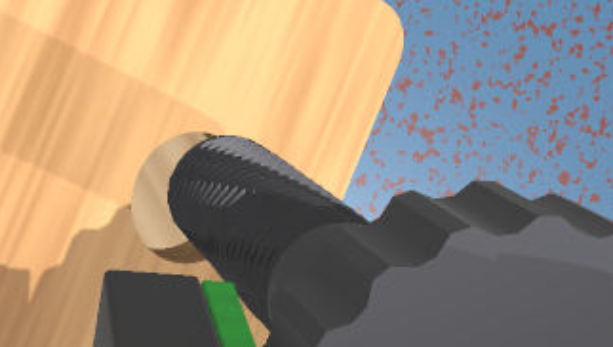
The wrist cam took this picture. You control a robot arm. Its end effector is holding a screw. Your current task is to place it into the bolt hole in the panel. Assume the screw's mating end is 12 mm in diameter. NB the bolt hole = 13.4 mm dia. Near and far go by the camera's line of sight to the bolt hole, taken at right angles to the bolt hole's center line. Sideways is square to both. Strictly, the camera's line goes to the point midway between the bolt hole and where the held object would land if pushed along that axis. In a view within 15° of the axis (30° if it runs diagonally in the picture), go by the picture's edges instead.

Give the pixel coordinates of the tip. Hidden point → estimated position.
(225,192)

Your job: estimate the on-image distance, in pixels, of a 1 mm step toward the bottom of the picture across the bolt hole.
10.0

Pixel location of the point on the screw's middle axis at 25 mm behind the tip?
(293,253)

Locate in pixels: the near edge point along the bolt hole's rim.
(138,173)

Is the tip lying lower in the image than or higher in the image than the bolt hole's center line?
higher

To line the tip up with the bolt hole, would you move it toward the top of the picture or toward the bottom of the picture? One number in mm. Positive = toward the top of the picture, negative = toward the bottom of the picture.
-1.9

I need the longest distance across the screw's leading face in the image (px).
117

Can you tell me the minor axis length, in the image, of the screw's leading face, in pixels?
113

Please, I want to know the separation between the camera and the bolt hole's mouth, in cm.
18.0 cm

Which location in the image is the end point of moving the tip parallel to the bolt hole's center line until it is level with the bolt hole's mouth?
(210,185)

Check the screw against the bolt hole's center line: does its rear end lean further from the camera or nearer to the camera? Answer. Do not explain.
nearer

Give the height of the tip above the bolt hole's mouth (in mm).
3.1

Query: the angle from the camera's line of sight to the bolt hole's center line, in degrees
31

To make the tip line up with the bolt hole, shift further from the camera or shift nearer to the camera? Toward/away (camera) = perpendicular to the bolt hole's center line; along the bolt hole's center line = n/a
nearer

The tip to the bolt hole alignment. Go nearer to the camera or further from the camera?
nearer

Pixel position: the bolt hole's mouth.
(191,197)
